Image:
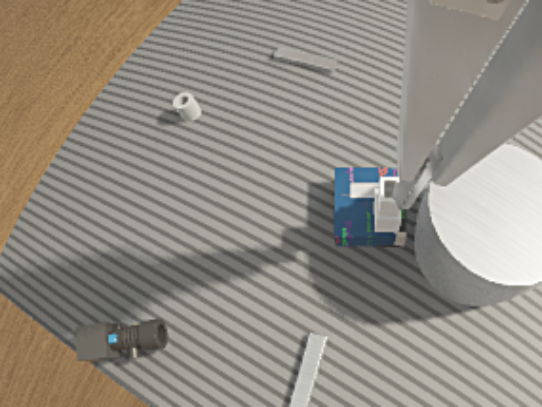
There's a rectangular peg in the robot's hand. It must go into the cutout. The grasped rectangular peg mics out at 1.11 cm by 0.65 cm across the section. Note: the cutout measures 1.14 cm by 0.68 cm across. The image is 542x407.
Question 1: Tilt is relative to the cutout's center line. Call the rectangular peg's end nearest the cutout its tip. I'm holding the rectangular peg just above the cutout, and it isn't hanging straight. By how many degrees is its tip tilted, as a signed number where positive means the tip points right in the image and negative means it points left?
-9.1°

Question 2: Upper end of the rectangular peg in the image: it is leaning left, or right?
right

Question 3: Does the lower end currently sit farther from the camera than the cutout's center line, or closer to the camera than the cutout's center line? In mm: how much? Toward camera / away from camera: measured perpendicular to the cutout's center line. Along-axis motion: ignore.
Closer, 7 mm

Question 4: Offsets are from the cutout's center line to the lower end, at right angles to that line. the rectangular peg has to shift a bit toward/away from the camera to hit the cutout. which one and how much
away, 7 mm

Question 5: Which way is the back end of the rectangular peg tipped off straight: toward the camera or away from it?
The back end is tipped away from the camera.

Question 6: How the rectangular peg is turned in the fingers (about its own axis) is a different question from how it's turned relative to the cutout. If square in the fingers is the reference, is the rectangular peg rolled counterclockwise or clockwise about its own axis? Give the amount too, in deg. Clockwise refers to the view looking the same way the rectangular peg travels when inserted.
Counterclockwise, 18.0°

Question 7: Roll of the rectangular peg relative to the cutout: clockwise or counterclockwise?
Counterclockwise

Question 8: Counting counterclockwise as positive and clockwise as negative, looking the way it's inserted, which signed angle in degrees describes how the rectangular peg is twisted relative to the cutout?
18.0°
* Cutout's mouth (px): (390, 189)
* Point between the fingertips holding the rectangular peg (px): (421, 169)
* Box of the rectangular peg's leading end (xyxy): [391, 189, 410, 210]
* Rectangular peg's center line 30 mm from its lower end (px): (418, 171)
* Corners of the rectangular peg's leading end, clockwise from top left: (391, 191), (403, 189), (410, 208), (399, 210)
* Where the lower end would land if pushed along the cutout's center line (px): (400, 203)
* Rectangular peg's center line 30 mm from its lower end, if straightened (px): (407, 173)
